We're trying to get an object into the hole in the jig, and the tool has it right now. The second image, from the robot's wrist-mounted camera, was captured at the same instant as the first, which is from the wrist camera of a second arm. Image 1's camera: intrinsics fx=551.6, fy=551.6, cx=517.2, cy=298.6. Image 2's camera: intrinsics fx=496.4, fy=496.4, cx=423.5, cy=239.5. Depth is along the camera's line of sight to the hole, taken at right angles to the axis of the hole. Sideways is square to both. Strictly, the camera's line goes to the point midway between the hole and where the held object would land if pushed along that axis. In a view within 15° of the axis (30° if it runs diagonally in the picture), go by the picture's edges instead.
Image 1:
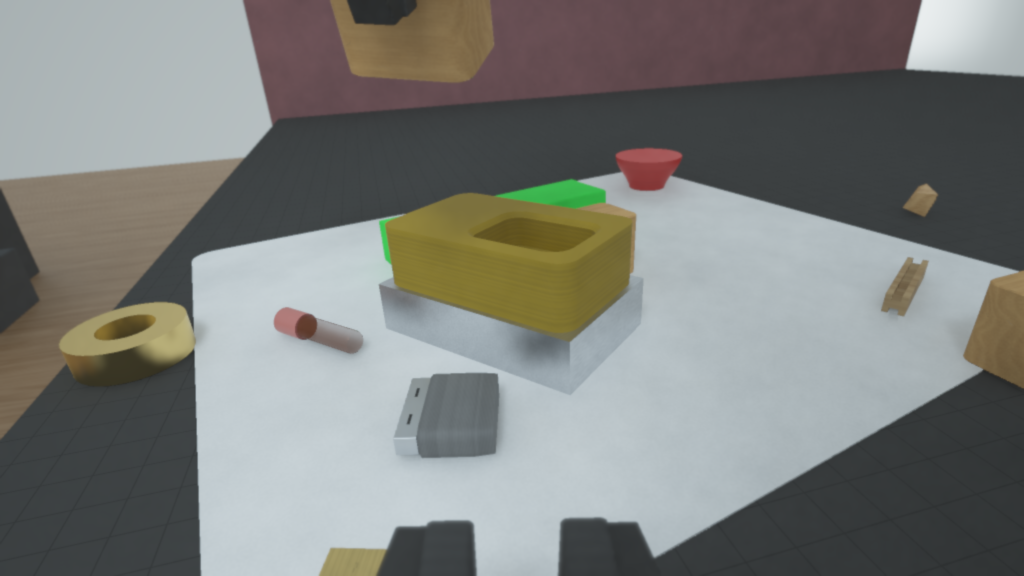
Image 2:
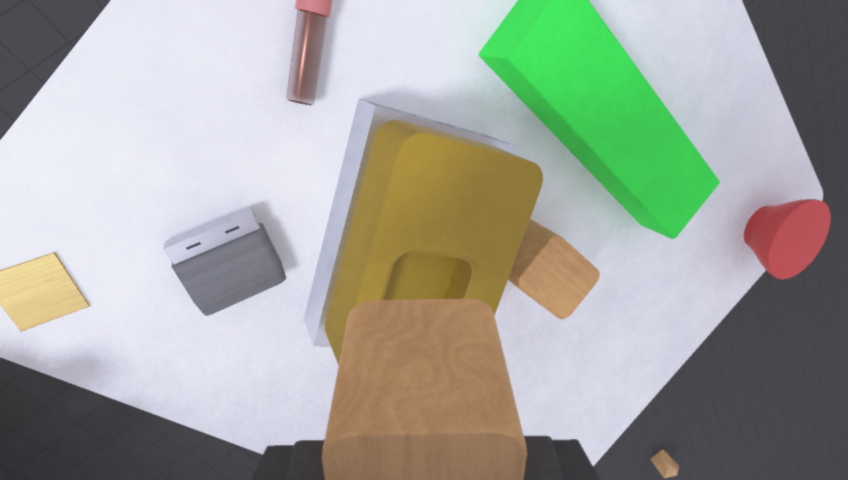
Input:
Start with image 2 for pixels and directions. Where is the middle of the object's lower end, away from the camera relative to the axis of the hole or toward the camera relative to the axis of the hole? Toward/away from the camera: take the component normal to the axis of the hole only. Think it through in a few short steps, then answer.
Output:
Image 2: leading end at (421, 376), hole at (424, 311)
Image 1: leading end at (423, 57), hole at (533, 229)
Let g be the gap along the axis, d the offset away from image 2's camera, and s the offset to the right in image 2
s ≈ -10.0 mm
In image 2 it looks 9.9 mm out along the axis: 0.61 g + 0.79 d + 0.04 s = 9.9
In image 1 it looks 52.0 mm out along the axis: 0.94 g + 0.07 d + 0.32 s = 52.0
Solving: g = 61.3 mm, d = -34.3 mm
Answer: Toward
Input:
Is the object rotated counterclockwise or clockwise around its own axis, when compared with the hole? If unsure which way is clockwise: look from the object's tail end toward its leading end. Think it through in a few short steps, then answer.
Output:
Across its leading end, its midline runs from (354, 377) to (488, 374)
Matched to the hole, that would run from (356, 360) to (483, 390)
So it's rolled about 19° counterclockwise
Answer: Counterclockwise
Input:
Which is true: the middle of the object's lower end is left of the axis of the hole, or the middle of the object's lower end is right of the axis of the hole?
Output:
Left
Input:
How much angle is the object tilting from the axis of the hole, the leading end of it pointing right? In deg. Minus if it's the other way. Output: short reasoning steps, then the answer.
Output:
Leading end at (421, 376)
20 mm back along its center line: (423, 461)
If it were straight, that would be at (465, 446)
The difference has a component of 42.9 px left
At about 6.08 px/mm, that's 42.9 / 6.08 = 7.1 mm
Its tail end leans asin(7.1 / 20) = 21° that way, so its leading end points right
Answer: 21
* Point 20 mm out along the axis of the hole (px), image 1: (531, 176)
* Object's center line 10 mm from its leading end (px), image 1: (417, 23)
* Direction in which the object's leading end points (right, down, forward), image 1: [0.06, 0.67, 0.74]
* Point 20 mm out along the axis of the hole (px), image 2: (448, 342)
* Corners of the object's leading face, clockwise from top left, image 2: (347, 301), (493, 298), (483, 438), (360, 441)
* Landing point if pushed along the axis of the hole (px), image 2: (347, 257)
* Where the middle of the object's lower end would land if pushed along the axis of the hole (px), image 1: (445, 249)
